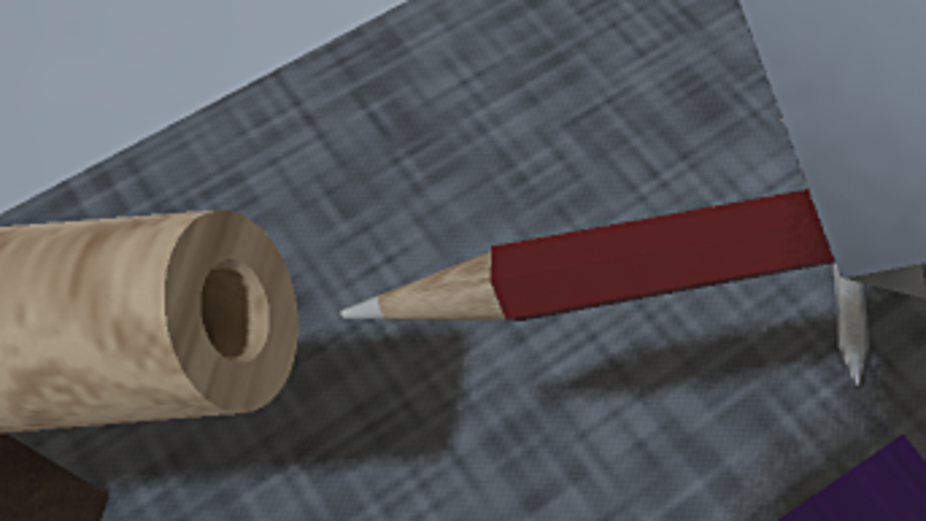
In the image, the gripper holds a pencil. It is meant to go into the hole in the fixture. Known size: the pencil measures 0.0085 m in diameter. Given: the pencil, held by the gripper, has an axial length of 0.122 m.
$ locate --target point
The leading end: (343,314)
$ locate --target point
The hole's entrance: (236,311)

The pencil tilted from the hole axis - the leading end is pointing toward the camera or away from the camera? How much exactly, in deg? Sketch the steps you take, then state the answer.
If it were straight, the pencil would be seen about 61° from end-on
It's seen about 65° from end-on
Its tail end leans 65 - 61 = 4° away from the camera, so its leading end points toward the camera
Answer: Toward, 4 deg
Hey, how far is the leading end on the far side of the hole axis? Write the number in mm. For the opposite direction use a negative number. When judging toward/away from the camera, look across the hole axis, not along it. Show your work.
Leading end at (343,314), hole at (236,311)
Gap along the axis ≈ 11.1 mm
Pushed straight in, it lands at (229,323)
Its miss has a component of 8.0 px toward the camera
Scale that way ≈ 6.55 px/mm
Offset = 8.0 / 6.55 = 1.2 mm
Answer: -1.2
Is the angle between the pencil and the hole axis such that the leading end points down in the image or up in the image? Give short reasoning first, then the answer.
Leading end at (343,314)
30 mm back along its center line: (649,258)
If it were straight, that would be at (649,289)
The difference has a component of 31.5 px up in the image
At about 9.98 px/mm, that's 31.5 / 9.98 = 3.2 mm
Its tail end leans asin(3.2 / 30) = 6° that way, so its leading end points down in the image
Answer: Down
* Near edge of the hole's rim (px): (206,313)
